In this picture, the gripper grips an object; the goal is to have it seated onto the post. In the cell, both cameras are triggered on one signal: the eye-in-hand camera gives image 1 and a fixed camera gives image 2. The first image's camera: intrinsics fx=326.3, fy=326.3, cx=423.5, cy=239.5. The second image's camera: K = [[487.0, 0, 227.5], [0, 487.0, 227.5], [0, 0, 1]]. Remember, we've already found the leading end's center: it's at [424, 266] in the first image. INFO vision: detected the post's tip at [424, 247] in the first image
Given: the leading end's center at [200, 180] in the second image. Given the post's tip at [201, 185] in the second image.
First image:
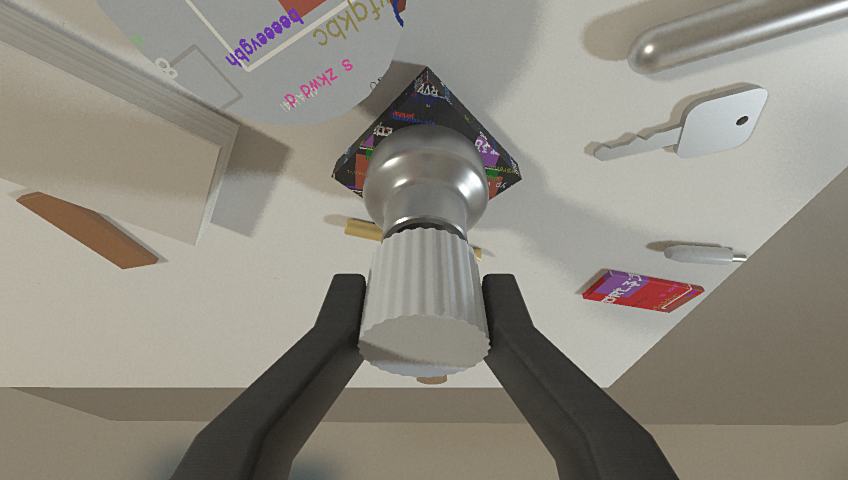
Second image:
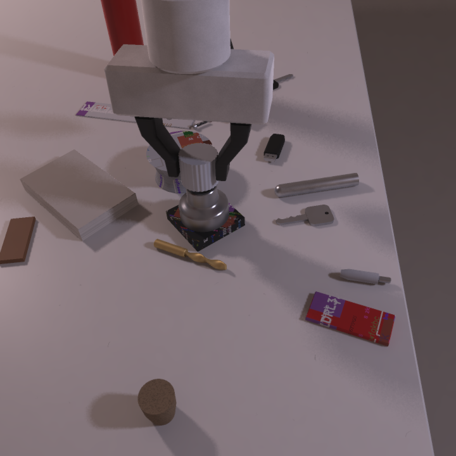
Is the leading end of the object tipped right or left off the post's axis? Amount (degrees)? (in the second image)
left, 2.1°
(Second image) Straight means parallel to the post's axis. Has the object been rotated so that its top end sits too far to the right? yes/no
yes
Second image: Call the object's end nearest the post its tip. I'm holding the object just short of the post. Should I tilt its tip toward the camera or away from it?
Away from the camera.
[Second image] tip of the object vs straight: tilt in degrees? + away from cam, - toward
-3.2°
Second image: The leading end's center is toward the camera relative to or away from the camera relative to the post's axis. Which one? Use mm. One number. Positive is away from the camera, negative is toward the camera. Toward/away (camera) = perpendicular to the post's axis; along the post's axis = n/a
-1
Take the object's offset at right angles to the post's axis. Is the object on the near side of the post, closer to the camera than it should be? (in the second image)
Yes
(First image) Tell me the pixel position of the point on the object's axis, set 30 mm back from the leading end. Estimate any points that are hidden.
[424, 349]
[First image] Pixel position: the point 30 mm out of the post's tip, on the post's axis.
[422, 325]
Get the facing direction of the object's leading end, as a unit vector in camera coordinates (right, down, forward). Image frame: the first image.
[0.00, -0.70, 0.71]
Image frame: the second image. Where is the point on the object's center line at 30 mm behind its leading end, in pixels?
[198, 153]
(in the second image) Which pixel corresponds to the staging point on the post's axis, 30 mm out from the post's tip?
[198, 160]
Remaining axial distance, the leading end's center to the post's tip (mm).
8 mm
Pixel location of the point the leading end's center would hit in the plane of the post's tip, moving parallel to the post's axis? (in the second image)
[200, 186]
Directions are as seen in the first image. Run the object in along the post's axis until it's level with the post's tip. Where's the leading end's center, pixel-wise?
[424, 249]
